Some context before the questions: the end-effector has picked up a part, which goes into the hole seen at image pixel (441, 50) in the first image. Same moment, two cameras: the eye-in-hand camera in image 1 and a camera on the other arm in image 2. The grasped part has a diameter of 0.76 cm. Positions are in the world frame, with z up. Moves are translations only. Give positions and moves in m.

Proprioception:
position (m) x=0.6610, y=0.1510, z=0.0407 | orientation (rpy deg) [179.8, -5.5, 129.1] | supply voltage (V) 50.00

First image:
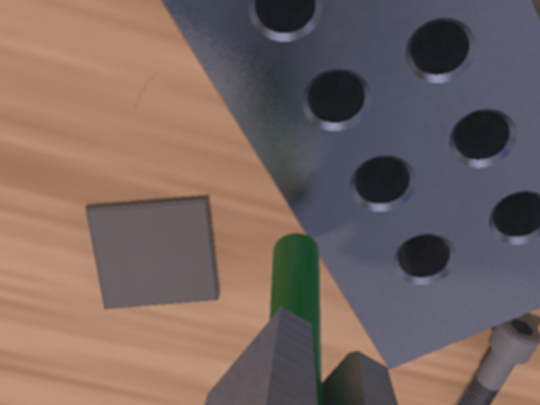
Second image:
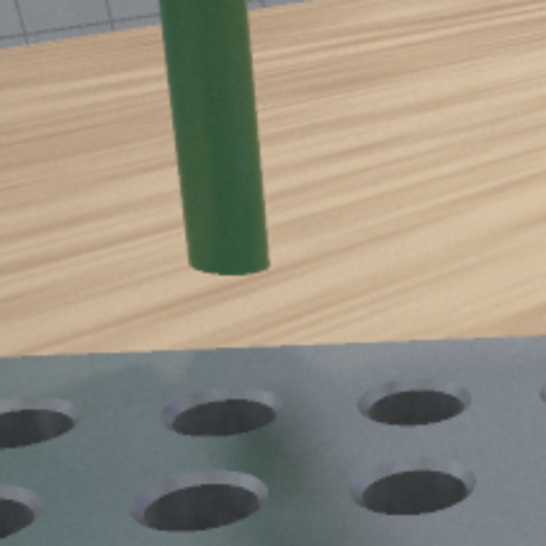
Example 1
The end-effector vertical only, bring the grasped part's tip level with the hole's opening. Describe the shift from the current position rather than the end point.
x=0.0000, y=0.0000, z=-0.0090

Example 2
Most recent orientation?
[179.8, -5.5, 129.1]
